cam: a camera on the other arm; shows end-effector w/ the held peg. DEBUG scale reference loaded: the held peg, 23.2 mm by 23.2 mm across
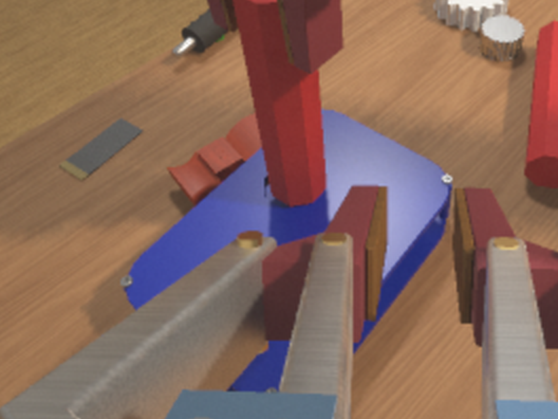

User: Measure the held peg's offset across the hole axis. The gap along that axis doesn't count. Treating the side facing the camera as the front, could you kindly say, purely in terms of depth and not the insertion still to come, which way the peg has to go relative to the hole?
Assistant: Toward the back
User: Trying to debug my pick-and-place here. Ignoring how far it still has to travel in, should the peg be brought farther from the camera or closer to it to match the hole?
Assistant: Farther
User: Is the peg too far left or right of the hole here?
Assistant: right
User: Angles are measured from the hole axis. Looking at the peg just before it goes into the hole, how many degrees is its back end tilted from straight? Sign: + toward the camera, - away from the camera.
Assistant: +2°
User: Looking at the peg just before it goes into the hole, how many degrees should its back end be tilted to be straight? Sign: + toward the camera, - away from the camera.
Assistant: -2°
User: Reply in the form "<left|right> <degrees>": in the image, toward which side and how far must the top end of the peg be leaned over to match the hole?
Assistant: left 2
